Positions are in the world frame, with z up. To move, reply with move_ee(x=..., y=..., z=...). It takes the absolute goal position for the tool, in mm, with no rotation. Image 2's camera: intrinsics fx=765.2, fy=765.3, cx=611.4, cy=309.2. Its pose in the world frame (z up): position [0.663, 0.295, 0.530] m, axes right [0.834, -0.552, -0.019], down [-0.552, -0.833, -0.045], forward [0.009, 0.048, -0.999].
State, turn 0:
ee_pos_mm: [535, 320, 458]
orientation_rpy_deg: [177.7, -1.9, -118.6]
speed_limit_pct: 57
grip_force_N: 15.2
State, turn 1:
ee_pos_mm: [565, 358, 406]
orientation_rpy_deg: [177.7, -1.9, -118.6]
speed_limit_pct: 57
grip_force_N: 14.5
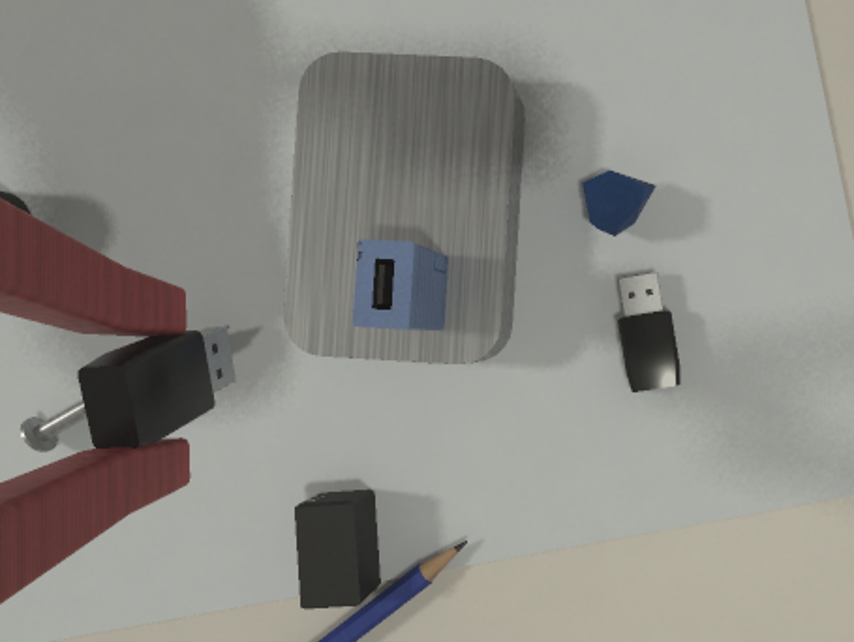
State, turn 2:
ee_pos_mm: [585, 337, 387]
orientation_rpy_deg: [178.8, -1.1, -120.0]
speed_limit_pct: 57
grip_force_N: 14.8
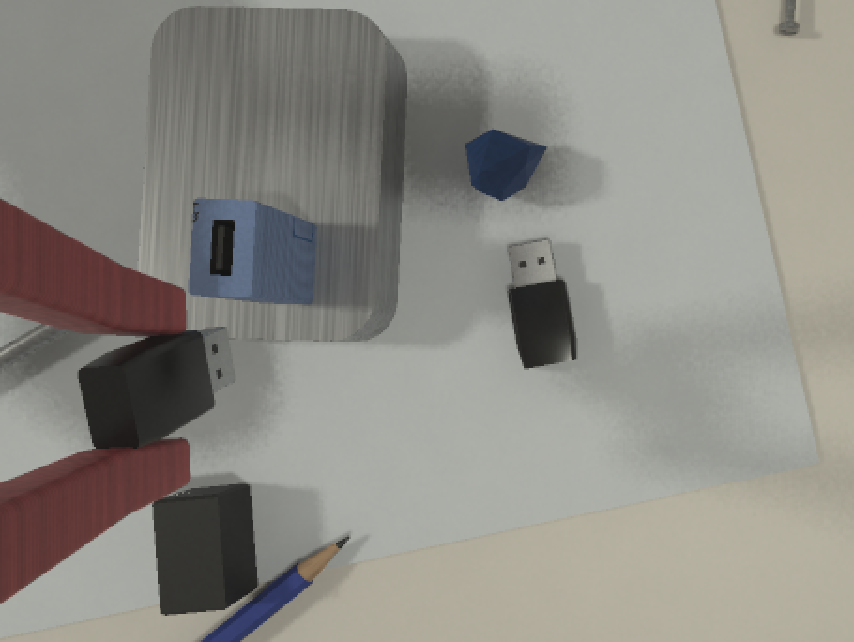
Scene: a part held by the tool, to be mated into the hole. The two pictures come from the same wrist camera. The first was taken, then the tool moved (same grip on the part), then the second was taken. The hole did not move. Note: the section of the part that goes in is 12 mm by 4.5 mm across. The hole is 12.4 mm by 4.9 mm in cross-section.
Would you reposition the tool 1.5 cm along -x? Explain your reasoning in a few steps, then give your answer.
Now at [585, 337, 387]
Move by [-15, 0, 0]
x: 585 - 15 = 570
y: 337 + 0 = 337
z: 387 + 0 = 387
=> move_ee(x=570, y=337, z=387)
